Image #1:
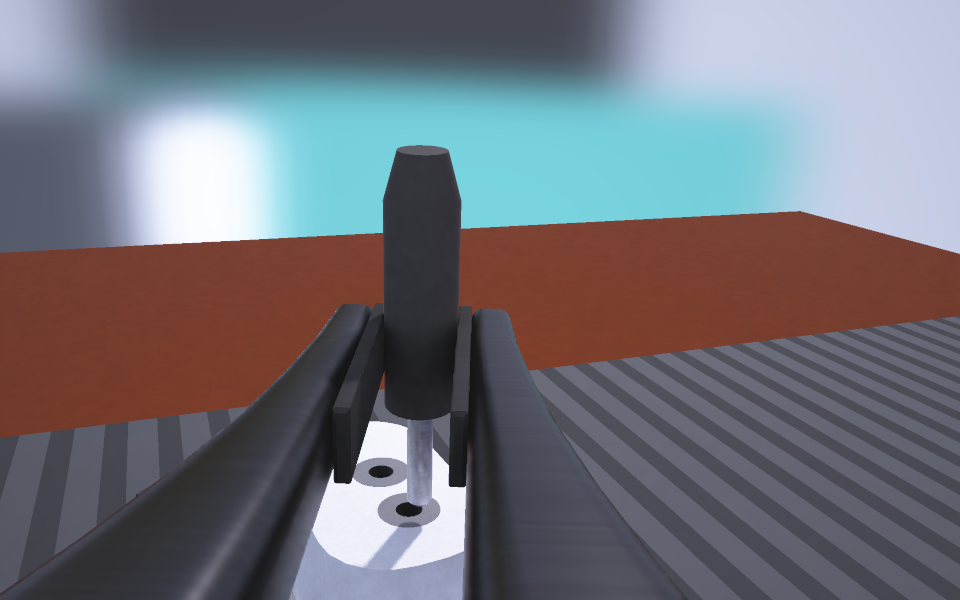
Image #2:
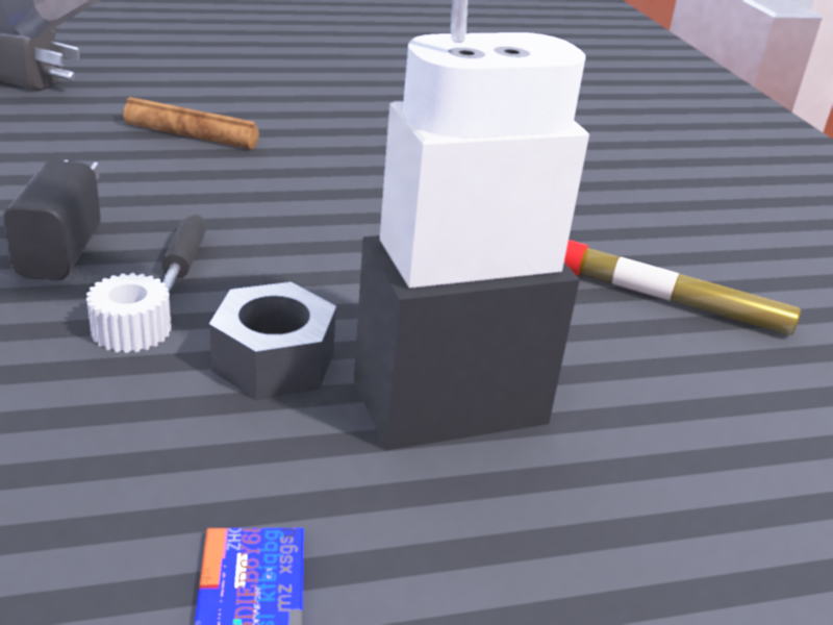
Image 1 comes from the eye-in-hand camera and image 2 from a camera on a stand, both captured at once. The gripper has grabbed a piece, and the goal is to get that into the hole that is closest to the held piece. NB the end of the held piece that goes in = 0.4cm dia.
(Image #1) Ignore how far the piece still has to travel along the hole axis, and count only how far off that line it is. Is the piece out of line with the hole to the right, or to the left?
right

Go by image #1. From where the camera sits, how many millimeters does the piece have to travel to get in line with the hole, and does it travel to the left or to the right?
2 mm, to the left

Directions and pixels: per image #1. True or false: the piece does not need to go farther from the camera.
False

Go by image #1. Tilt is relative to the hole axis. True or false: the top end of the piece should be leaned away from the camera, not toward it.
True

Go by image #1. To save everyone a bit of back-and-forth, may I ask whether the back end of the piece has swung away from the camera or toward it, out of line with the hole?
Toward

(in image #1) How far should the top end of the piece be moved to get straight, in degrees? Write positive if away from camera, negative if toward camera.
+4°
